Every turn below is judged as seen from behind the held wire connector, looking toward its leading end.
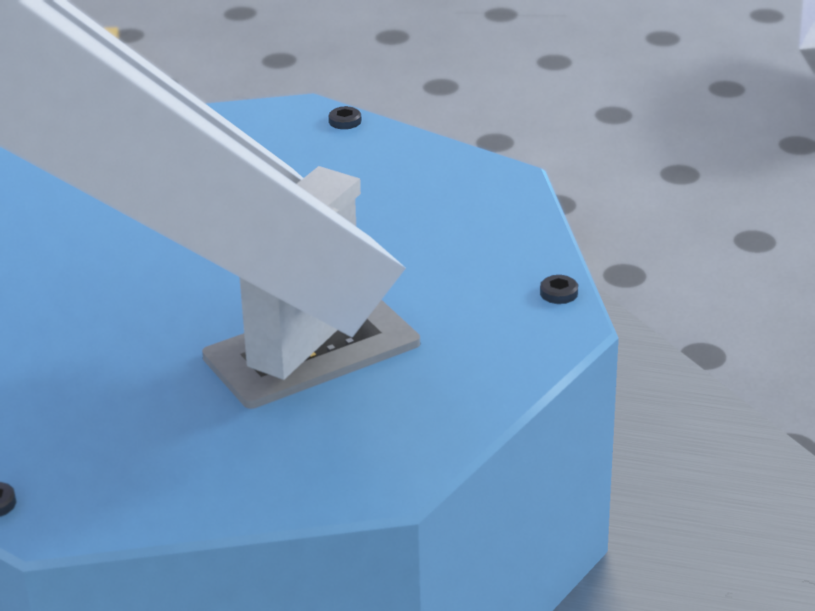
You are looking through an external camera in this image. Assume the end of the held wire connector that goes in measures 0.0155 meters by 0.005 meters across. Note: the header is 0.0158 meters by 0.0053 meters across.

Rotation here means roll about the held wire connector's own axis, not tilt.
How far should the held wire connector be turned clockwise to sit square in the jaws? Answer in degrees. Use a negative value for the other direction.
27.6

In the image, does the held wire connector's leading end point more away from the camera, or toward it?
Away

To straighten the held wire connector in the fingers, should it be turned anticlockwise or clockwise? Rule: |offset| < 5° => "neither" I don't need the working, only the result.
Clockwise
